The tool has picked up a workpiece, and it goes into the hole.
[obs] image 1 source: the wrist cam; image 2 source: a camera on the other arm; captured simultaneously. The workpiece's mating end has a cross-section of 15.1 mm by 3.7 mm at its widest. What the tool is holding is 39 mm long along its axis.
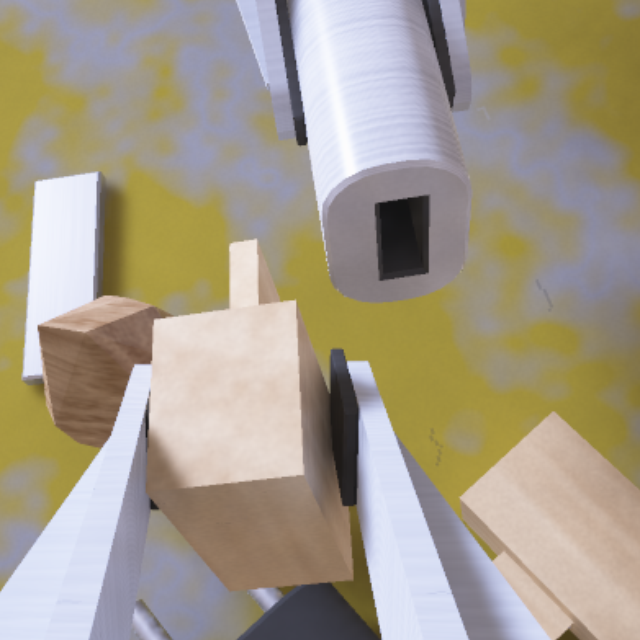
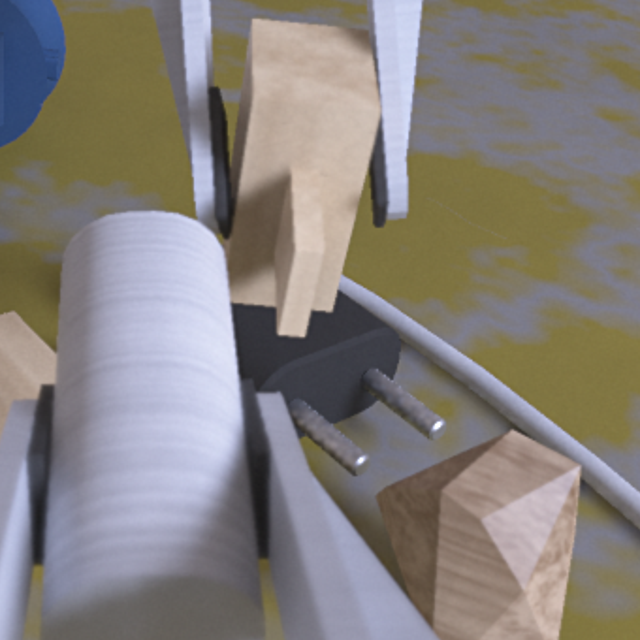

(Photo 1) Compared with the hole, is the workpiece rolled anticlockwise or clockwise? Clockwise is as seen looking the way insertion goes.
Anticlockwise

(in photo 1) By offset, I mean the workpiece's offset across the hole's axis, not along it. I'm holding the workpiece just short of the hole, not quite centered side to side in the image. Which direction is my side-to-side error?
Leftward.

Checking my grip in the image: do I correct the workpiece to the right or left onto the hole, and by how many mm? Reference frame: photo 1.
Right, 21 mm

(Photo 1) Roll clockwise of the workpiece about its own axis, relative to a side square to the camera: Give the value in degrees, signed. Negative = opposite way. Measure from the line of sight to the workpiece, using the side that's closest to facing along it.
-12

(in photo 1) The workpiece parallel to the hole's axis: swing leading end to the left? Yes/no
Yes

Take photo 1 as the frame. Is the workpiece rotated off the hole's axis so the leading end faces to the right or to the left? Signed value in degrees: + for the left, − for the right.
-4

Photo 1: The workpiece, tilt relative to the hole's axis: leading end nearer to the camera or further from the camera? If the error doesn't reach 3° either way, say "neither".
neither

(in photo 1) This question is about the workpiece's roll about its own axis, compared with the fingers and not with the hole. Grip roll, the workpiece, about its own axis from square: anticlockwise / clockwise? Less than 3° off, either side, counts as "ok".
Anticlockwise
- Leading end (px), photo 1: (256,271)
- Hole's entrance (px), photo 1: (402,240)
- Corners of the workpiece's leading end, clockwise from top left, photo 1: (230,243), (256,239), (279,297), (255,301)
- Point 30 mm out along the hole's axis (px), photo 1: (445,436)
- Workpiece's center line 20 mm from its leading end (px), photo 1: (258,399)
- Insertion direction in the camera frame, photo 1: [-0.11, -0.84, 0.53]
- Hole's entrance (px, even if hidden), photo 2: (139,312)
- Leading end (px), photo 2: (300,295)
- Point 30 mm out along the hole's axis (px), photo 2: (137,178)
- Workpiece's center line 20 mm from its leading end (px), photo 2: (294,202)
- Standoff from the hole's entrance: 2 mm
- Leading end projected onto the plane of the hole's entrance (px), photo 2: (301,304)
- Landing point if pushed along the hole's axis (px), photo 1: (254,260)

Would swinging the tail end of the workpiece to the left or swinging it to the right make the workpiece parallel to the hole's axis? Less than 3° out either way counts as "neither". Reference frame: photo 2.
Left

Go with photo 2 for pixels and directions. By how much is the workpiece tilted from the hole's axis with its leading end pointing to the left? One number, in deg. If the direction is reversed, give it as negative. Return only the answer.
+4
